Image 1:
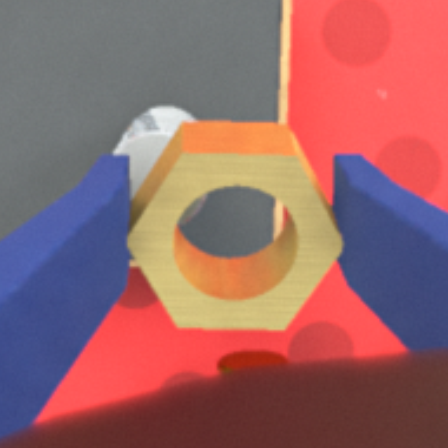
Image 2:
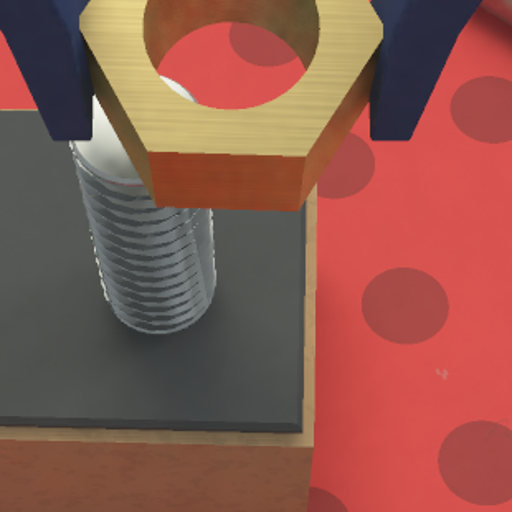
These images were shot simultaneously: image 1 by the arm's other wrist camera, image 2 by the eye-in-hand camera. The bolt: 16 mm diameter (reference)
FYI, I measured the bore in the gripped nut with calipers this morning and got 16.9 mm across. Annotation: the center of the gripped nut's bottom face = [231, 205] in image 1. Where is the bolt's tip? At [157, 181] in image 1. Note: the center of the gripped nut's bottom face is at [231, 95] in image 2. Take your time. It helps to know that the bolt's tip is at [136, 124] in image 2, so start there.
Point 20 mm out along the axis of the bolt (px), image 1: [151, 205]
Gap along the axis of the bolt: 7.7 mm
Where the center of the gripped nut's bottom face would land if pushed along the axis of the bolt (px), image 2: [232, 140]
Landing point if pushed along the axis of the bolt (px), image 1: [230, 196]
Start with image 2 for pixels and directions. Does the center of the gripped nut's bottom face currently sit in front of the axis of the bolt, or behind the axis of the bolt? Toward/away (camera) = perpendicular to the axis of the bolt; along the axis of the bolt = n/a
In front
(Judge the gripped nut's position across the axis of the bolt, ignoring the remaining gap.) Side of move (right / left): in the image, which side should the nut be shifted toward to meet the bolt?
Left
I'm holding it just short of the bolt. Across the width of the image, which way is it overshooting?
To the right.
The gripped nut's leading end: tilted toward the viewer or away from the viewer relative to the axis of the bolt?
Away
